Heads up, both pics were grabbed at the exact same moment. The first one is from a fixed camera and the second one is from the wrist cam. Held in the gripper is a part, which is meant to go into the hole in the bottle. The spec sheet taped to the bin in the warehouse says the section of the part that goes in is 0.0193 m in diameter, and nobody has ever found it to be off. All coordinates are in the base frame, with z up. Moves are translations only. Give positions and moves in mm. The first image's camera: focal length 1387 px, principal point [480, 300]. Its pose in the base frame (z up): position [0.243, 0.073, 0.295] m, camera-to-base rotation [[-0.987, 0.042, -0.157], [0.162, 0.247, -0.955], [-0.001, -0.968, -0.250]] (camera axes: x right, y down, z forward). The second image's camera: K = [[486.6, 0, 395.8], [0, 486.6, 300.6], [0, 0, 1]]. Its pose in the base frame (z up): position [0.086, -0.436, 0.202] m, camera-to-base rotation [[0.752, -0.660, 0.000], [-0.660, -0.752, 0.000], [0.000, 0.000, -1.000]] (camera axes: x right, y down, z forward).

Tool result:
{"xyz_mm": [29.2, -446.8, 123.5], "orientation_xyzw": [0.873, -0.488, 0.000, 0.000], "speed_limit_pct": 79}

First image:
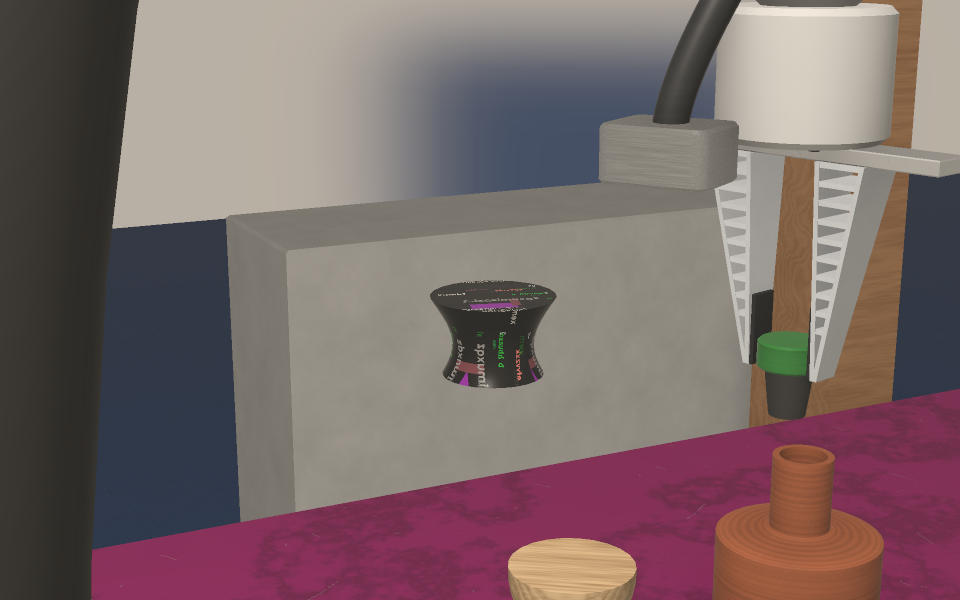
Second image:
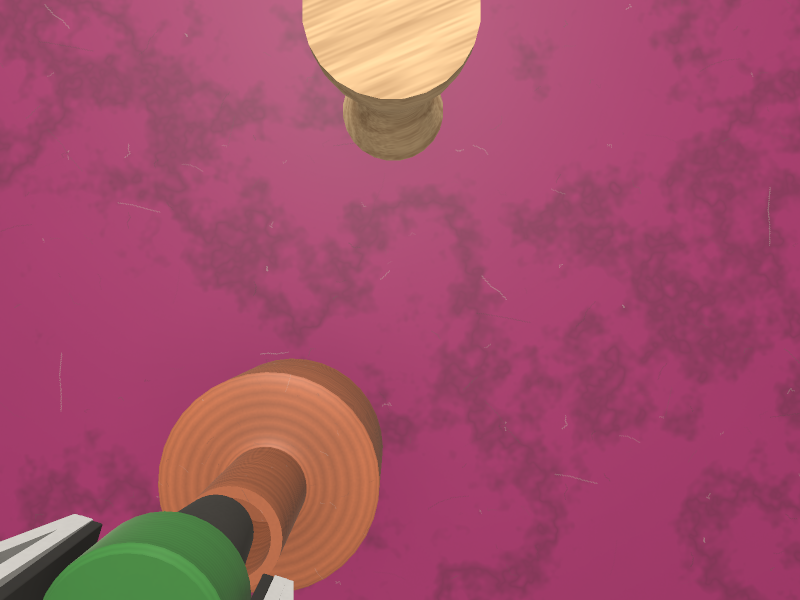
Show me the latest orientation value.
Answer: [0.873, -0.488, 0.000, 0.000]
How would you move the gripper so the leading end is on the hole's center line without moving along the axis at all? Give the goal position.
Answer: [18.1, -452.6, 123.5]
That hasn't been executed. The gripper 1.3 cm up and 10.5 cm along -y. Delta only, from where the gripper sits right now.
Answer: [0.0, -105.0, 13.0]
